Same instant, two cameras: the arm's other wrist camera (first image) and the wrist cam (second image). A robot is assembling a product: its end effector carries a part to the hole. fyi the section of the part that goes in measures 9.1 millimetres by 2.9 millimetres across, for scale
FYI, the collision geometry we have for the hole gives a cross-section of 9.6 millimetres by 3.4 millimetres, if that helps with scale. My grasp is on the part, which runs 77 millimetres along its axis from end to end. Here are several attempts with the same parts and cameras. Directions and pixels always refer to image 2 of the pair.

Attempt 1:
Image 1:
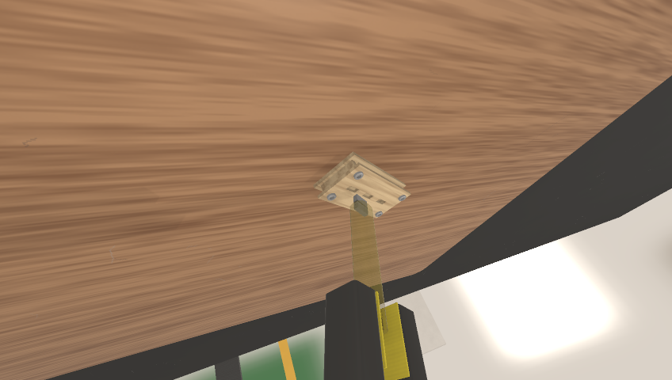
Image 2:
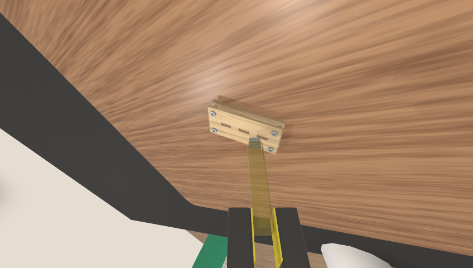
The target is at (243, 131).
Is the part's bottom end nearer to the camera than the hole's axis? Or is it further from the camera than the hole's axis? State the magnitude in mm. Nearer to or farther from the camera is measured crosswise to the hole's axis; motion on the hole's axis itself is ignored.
nearer, 4 mm
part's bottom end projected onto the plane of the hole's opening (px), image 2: (256, 135)

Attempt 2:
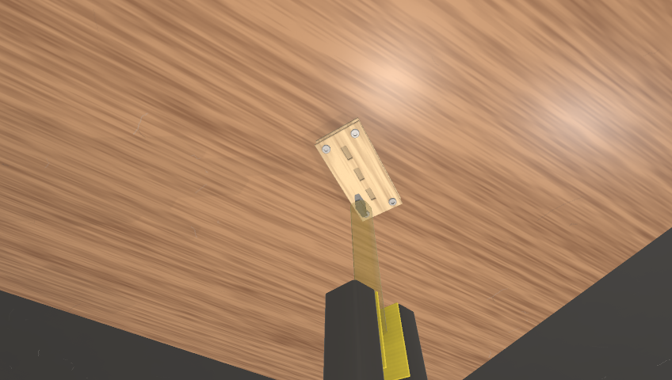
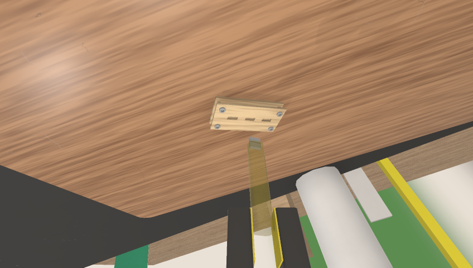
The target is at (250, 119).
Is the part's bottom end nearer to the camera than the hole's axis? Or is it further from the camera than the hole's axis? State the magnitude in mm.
nearer, 4 mm
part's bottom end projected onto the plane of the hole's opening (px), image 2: (247, 117)

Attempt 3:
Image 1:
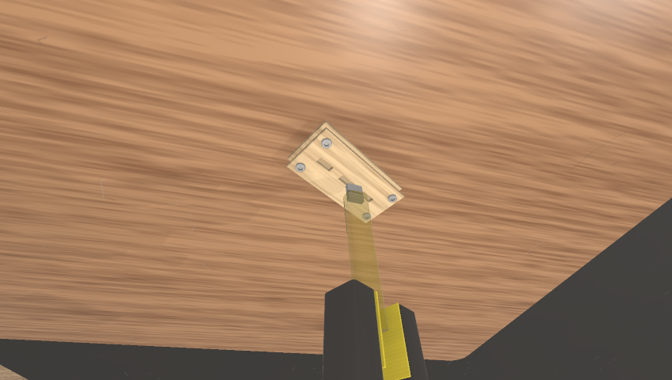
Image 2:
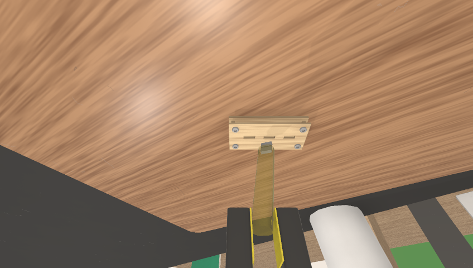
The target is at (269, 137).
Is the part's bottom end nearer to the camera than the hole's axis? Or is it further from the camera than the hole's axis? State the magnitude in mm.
further, 2 mm
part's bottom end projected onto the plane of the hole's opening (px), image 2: (266, 139)

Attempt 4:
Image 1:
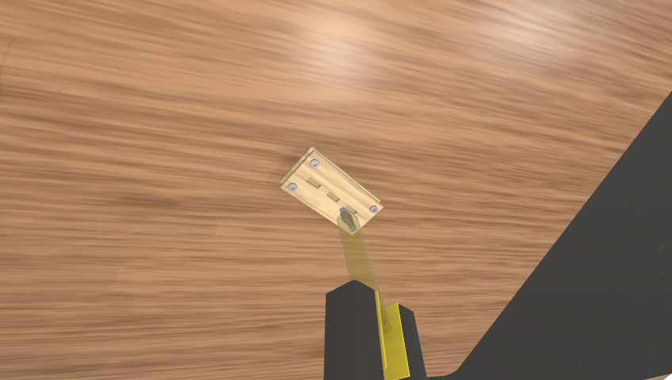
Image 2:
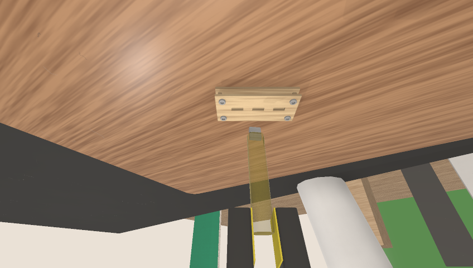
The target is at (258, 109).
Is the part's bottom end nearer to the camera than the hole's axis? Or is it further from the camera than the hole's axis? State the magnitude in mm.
further, 2 mm
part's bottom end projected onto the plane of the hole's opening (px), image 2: (253, 111)

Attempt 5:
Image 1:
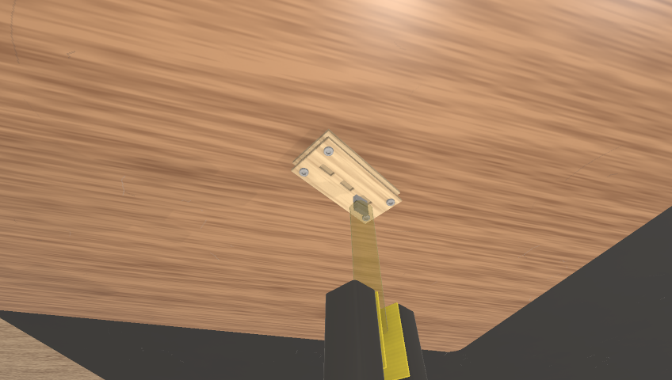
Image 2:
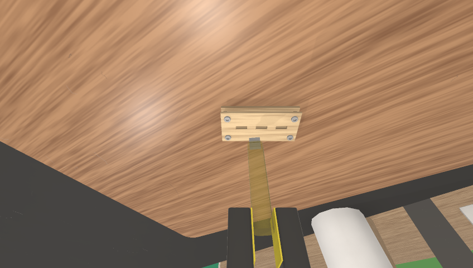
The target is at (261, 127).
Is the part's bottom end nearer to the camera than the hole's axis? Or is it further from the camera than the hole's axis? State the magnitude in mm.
further, 3 mm
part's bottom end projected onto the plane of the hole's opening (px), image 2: (253, 131)

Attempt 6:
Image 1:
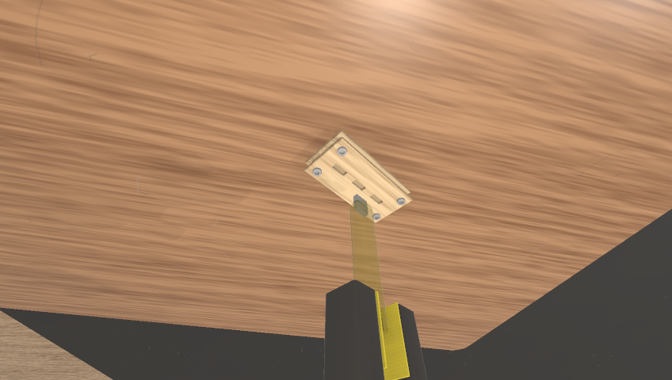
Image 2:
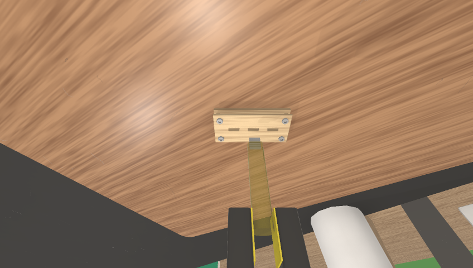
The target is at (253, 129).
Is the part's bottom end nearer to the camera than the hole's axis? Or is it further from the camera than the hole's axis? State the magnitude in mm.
0 mm
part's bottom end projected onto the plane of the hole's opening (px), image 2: (253, 129)
